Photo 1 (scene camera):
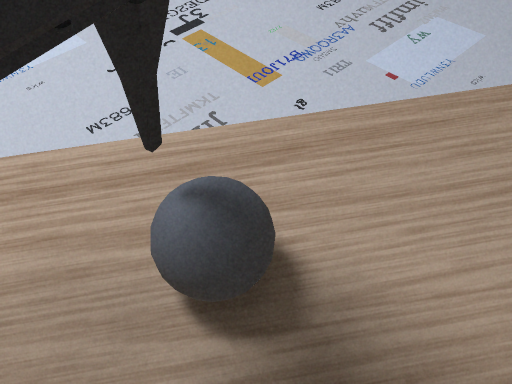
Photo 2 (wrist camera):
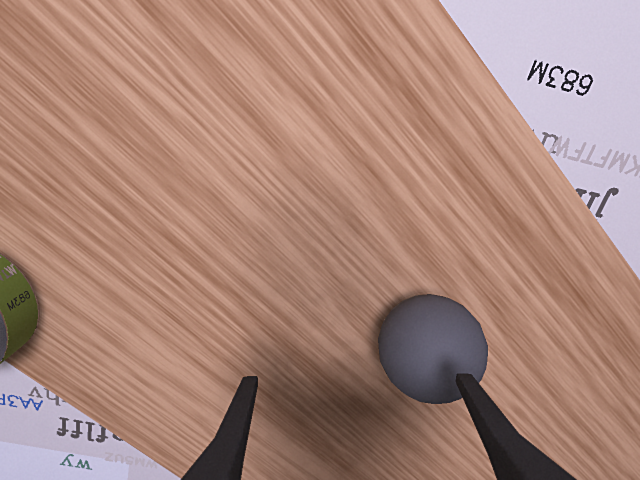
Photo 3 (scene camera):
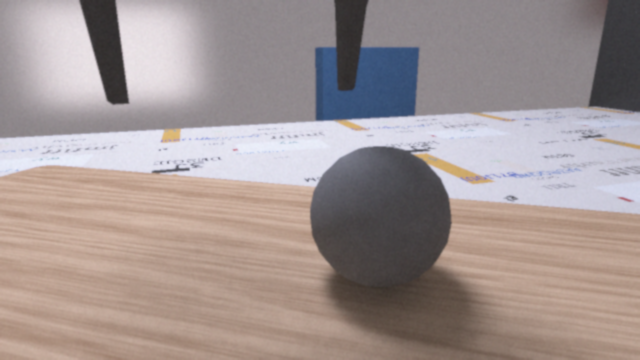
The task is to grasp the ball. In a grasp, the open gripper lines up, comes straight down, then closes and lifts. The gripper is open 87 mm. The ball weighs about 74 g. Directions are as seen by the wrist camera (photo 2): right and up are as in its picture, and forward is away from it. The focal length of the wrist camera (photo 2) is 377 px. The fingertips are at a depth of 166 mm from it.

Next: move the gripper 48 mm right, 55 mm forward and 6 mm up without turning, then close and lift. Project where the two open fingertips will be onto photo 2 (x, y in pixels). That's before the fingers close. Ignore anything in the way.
[355, 334] and [504, 332]

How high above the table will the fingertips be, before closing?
30 mm

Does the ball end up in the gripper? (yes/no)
yes
